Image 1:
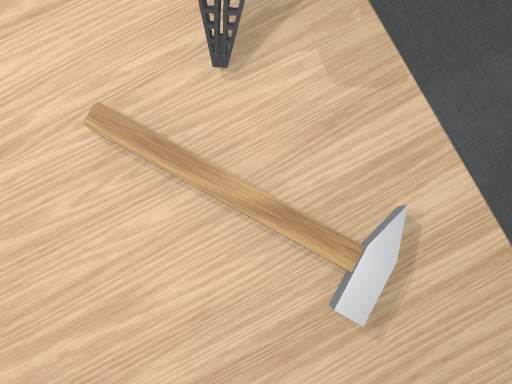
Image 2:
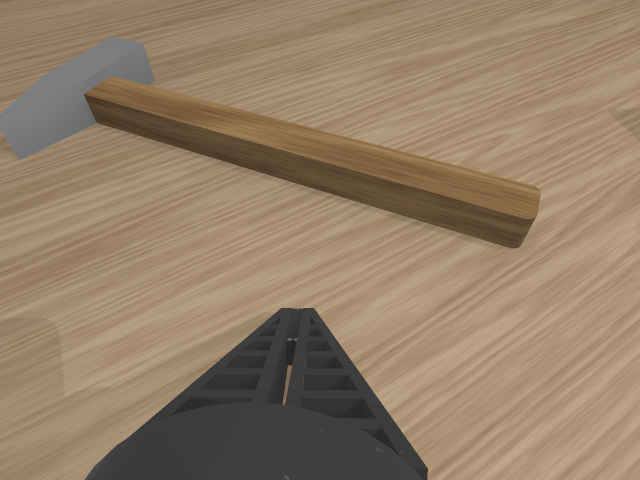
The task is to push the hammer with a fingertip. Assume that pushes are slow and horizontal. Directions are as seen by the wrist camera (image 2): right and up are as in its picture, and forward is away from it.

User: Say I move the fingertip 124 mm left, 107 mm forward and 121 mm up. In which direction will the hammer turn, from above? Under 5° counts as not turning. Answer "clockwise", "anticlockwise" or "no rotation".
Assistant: anticlockwise

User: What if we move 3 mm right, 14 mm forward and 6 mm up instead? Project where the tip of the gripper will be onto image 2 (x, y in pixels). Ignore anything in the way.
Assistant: (307, 299)

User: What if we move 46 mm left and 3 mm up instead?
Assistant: (176, 311)

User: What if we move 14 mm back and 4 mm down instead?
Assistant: (295, 339)

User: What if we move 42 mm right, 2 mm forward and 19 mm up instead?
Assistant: (409, 268)
